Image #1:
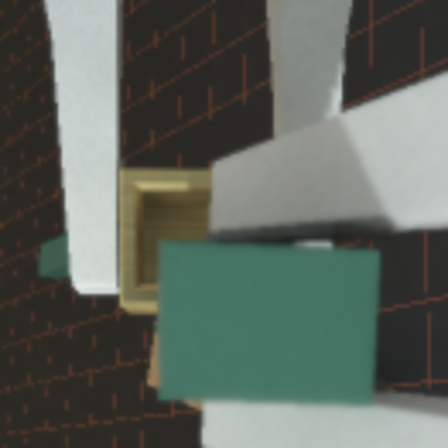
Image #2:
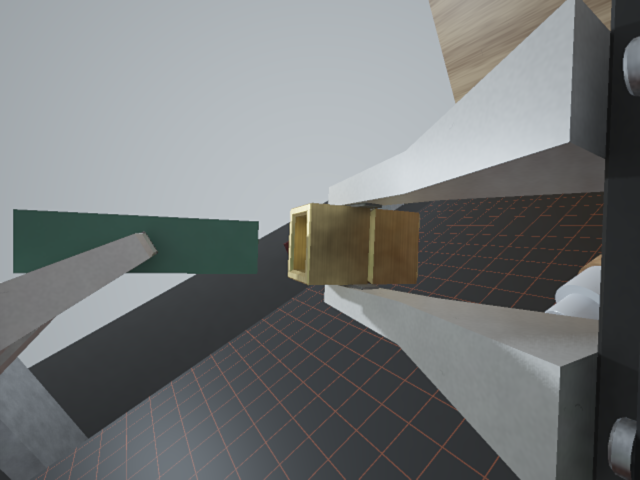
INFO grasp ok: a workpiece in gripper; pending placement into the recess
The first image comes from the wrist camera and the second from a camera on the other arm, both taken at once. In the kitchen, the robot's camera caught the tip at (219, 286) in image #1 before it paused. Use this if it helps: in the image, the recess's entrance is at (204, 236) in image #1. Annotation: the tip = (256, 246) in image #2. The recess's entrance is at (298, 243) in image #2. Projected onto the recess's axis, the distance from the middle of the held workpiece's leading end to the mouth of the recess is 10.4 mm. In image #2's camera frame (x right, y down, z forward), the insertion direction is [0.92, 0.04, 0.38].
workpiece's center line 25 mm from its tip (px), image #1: (236, 299)
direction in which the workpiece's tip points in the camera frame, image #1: [-0.05, -0.06, 1.00]
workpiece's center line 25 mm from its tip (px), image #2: (161, 243)
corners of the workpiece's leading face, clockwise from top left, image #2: (255, 221), (259, 221), (257, 273), (253, 268)
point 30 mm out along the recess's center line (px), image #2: (182, 238)
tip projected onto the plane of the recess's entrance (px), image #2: (290, 247)
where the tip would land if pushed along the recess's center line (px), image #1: (215, 290)
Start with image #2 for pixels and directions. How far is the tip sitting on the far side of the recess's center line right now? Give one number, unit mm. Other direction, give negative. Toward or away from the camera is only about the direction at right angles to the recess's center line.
+7
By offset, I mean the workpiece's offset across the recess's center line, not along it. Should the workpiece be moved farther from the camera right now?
No
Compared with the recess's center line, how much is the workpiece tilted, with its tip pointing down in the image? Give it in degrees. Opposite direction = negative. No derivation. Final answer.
-1
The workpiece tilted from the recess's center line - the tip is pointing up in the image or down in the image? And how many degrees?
1° up
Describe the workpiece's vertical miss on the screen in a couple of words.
Too far down
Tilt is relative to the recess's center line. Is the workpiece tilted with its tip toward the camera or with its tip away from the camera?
It's tilted 6° with its tip toward the camera.
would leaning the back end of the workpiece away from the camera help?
no
